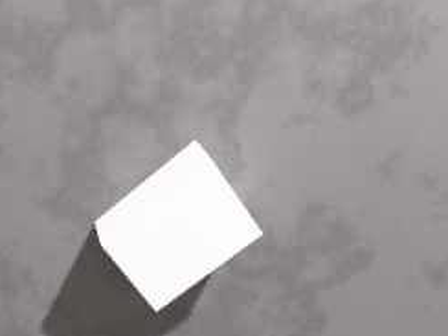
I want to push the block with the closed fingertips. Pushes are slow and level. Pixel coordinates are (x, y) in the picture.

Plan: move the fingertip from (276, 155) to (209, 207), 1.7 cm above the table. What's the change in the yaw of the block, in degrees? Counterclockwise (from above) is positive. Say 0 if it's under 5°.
0
